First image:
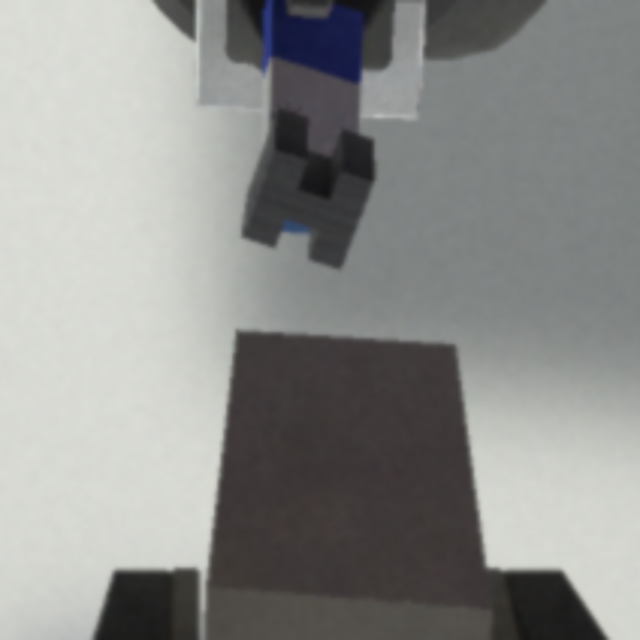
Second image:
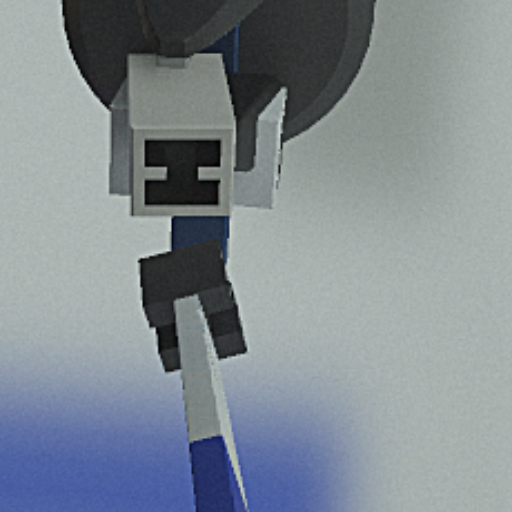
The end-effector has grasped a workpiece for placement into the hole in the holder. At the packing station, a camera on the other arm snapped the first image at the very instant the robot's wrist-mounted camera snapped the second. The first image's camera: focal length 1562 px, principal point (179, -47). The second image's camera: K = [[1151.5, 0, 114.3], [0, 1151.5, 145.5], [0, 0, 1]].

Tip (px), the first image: (307, 210)
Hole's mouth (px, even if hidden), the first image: (340, 428)
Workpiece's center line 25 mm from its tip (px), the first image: (311, 101)
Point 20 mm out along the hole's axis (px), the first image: (339, 274)
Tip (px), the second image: (188, 280)
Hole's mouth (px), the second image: (182, 173)
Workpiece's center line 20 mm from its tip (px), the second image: (207, 402)
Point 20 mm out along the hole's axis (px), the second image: (191, 256)
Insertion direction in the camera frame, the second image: [0.00, -0.45, 0.89]
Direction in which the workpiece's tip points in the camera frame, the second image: [-0.03, -0.45, 0.89]
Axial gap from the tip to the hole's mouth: 28.6 mm
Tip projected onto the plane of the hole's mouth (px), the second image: (175, 155)
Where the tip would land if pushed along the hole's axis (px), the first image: (299, 412)
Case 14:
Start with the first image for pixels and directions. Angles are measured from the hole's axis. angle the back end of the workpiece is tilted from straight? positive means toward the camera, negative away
-2°
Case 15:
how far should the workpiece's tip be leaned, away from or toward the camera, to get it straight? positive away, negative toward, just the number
+2°
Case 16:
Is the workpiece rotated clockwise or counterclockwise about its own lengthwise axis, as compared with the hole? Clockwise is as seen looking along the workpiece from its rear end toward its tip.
Counterclockwise
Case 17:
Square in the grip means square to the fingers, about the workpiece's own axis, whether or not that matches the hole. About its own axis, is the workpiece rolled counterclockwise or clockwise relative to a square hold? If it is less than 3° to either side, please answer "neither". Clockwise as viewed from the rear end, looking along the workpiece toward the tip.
Counterclockwise
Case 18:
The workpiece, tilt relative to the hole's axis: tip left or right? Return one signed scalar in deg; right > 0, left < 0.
0
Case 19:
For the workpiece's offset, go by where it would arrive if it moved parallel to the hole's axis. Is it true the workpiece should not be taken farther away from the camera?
No
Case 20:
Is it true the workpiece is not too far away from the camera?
Yes
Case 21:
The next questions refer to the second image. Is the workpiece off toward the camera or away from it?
toward
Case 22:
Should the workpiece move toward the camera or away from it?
away
